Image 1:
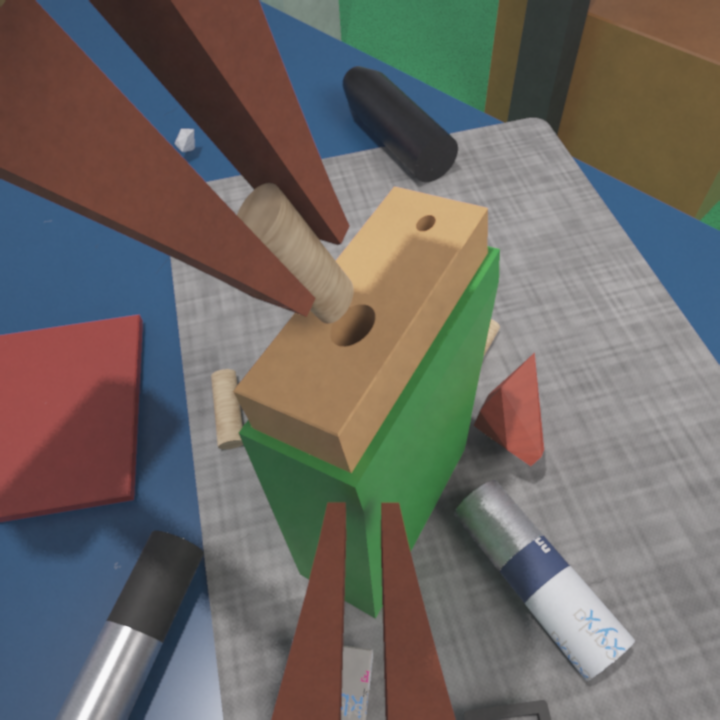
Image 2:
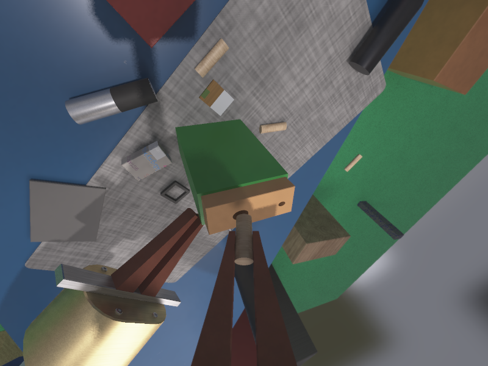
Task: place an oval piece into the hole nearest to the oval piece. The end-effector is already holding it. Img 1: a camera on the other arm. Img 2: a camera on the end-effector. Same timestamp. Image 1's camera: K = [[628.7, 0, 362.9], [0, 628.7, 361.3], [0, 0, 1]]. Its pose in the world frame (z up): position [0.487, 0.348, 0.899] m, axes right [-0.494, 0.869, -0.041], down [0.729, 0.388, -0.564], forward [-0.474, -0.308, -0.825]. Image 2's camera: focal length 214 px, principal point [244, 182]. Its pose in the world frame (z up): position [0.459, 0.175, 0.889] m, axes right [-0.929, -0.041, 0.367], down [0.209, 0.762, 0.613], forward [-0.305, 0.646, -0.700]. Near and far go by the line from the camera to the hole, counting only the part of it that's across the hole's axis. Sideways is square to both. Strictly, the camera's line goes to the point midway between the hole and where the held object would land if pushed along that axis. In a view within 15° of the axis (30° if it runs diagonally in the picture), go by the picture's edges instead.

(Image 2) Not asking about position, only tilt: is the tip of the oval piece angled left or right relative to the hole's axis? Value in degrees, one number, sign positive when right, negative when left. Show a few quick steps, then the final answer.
Tip at [243, 217]
30 mm back along its center line: [243, 251]
If it were straight, that would be at [261, 248]
The difference has a component of 17.1 px left
At about 1.62 px/mm, that's 17.1 / 1.62 = 10.6 mm
Its tail end leans asin(10.6 / 30) = 21° that way, so its tip points right
Final answer: 21
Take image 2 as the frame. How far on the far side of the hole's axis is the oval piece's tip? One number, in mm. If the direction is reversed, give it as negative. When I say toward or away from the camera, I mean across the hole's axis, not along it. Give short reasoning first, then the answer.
Image 2: tip at [243, 217], hole at [240, 215]
Image 1: tip at [335, 299], hole at [353, 324]
Let g be the gap along the axis, d the offset away from image 2's camera, and s the offset to the right in image 2
s ≈ 1.2 mm
In image 2 it looks 2.8 mm out along the axis: 0.72 g + 0.7 d = 2.8
In image 1 it looks -2.4 mm across the axis (right is positive): 0.94 d + 0.34 s = -2.4
Solving: g = 6.8 mm, d = -3.0 mm
Final answer: -3.0
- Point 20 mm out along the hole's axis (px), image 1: [336, 258]
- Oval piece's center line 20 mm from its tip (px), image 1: [298, 259]
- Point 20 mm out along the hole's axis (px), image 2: [250, 233]
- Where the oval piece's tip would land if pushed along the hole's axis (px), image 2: [240, 211]
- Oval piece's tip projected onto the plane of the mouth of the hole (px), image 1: [340, 320]
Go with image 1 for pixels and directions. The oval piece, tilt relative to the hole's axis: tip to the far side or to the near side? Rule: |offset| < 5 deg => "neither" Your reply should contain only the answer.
Far side
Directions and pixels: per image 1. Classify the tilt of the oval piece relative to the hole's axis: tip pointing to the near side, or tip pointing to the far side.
Far side
